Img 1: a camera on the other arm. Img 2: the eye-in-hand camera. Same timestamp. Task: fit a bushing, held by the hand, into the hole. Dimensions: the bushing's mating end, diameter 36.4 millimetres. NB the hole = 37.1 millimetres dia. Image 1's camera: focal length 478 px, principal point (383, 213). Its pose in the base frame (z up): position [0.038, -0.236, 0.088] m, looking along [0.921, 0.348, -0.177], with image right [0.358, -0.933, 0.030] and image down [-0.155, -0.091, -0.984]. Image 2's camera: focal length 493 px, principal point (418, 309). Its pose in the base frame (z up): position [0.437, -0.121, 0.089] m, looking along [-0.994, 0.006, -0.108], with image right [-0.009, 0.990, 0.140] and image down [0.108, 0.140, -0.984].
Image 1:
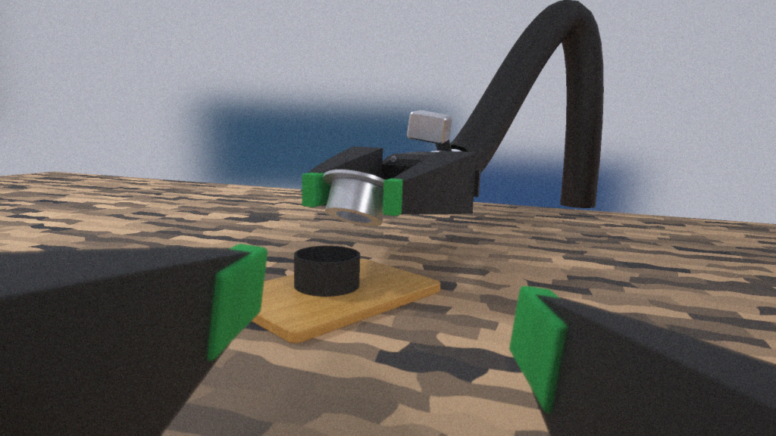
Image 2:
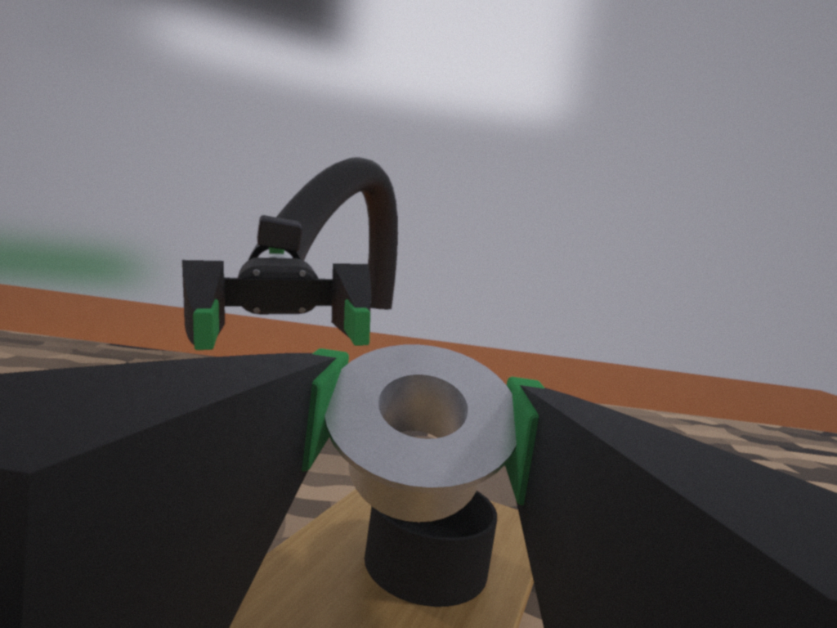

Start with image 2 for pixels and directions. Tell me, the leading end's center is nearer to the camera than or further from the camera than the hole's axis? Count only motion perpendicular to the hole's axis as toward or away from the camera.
nearer
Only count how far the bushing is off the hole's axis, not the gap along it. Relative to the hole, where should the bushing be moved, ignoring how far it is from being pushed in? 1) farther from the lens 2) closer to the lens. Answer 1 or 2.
1
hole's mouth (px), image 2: (434, 503)
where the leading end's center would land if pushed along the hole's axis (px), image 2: (404, 530)
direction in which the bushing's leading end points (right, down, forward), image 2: [-0.10, 0.83, 0.54]
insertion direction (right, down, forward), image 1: [-0.03, 0.98, 0.18]
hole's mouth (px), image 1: (327, 253)
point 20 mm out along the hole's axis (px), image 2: (444, 443)
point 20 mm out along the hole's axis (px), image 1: (327, 221)
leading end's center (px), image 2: (415, 461)
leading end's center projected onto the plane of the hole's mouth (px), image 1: (353, 248)
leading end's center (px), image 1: (353, 217)
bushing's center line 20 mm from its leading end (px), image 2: (422, 409)
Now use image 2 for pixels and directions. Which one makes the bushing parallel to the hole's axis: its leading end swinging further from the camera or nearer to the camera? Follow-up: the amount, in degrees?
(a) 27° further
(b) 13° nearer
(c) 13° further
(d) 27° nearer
d
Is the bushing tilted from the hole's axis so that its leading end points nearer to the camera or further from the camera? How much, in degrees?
further, 27°
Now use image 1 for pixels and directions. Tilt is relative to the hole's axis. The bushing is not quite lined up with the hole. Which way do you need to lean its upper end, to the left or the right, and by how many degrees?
To the left, 12°
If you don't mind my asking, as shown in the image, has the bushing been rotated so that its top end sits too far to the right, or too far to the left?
Its top end sits 12° too far to the right.
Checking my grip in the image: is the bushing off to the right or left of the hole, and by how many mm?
Right, 16 mm
